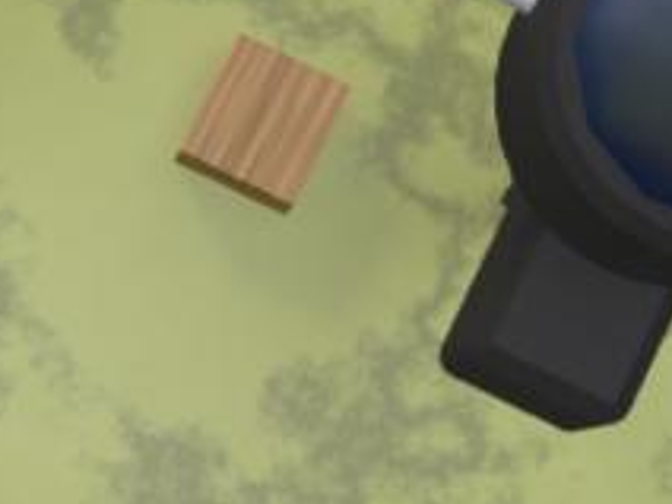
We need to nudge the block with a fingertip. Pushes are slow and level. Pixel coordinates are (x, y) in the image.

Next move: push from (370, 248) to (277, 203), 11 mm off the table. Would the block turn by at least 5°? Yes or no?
Yes

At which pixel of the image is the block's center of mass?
(261, 124)

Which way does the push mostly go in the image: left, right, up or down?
left
